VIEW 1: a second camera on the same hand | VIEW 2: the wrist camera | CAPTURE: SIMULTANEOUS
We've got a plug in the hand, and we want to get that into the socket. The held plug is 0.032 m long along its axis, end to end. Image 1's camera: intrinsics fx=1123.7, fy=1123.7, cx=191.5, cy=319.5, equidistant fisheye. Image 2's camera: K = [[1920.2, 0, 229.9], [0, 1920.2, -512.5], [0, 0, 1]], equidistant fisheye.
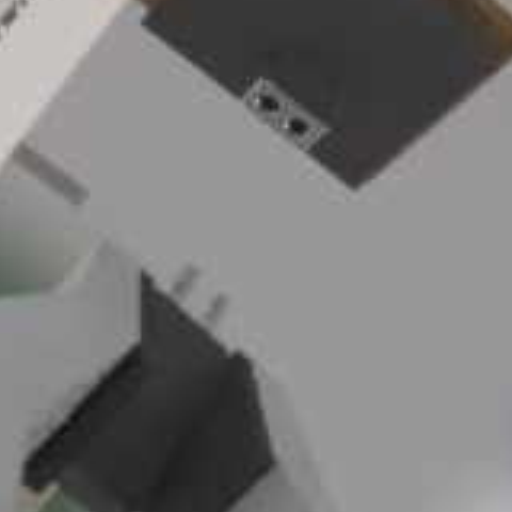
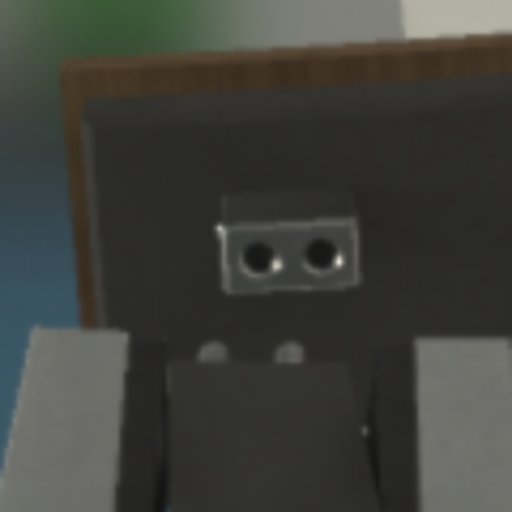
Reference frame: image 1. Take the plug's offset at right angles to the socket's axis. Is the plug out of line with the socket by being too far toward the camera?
No
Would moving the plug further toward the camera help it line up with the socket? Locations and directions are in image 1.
Yes
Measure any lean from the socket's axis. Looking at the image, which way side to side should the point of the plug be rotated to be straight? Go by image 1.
Left
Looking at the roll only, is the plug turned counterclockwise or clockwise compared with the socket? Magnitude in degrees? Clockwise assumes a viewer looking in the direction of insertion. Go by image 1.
Clockwise, 5.0 deg
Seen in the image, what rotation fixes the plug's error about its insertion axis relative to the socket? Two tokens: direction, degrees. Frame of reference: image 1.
anticlockwise 5.0
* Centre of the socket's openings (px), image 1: (282, 117)
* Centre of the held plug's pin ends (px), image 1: (207, 285)
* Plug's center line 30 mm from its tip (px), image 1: (91, 473)
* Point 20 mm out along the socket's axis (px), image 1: (231, 209)
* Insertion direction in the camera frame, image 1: [0.37, -0.69, 0.63]
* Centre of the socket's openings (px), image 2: (290, 258)
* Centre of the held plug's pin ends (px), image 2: (252, 356)
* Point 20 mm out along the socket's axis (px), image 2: (293, 353)
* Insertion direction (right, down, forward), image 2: [0.02, 0.04, 1.00]
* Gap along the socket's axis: 29 mm
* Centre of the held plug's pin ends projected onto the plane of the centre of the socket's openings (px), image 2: (254, 218)
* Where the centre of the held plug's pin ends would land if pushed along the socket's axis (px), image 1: (282, 144)
